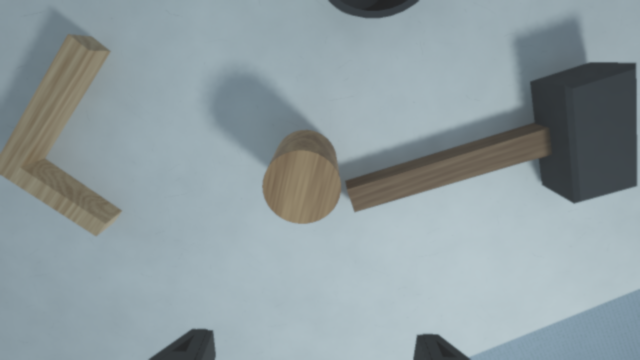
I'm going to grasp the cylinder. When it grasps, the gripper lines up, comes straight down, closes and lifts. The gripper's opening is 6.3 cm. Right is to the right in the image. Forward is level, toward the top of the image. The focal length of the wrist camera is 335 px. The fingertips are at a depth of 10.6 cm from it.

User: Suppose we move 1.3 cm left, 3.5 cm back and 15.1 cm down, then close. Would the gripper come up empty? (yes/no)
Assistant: yes
